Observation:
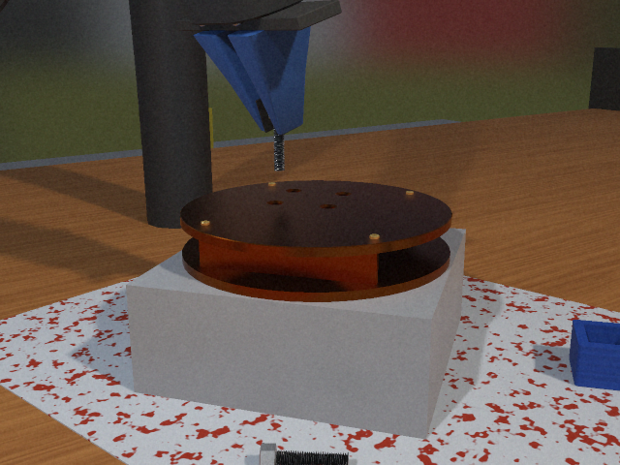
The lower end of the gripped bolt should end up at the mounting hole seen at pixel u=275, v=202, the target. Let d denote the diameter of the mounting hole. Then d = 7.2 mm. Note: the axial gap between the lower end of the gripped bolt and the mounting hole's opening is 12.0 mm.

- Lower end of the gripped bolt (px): (279,170)
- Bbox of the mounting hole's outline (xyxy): [268, 201, 282, 204]
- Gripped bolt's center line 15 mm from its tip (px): (279,143)
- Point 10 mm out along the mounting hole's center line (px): (274,183)
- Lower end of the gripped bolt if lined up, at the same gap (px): (274,179)
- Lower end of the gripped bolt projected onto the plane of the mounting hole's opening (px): (279,192)
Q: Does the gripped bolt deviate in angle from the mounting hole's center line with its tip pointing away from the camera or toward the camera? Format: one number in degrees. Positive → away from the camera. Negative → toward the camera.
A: -0.4
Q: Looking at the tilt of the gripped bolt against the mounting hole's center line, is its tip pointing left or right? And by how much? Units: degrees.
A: Left, 0.1 degrees
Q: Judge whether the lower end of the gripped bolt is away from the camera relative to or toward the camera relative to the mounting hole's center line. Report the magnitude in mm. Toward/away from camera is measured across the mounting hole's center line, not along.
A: Away, 24 mm
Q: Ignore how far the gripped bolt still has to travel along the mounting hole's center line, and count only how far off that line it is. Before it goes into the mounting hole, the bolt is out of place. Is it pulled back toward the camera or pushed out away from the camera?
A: Pushed out
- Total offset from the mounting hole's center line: 25 mm
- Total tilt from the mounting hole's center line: 0.4 degrees
